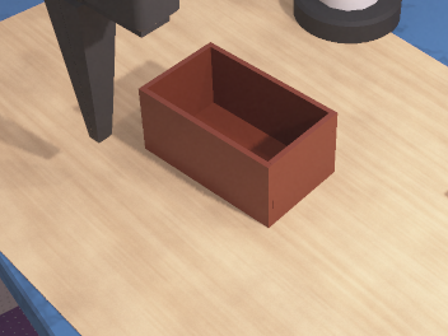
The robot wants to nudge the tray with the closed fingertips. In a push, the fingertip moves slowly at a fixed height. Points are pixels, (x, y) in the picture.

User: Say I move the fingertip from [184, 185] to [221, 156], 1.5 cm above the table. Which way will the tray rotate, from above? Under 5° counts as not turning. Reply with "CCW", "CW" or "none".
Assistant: none
